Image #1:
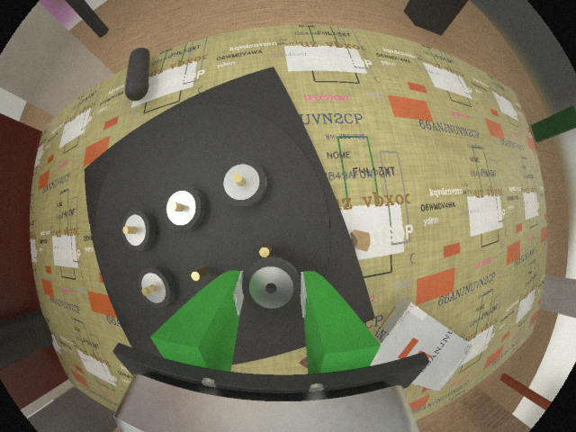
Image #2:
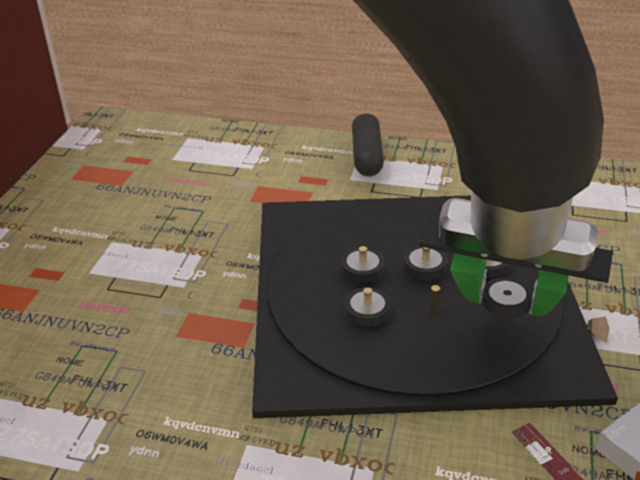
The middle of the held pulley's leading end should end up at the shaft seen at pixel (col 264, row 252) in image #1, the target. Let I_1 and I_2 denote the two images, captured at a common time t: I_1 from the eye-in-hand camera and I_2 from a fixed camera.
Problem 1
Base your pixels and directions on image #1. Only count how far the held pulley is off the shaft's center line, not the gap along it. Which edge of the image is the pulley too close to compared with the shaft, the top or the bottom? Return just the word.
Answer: bottom
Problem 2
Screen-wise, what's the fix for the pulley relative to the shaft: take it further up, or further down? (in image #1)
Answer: Take it further up on the screen.
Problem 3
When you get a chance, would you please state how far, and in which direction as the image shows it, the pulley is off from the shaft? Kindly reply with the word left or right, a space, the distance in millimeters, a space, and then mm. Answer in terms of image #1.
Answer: right 5.1 mm
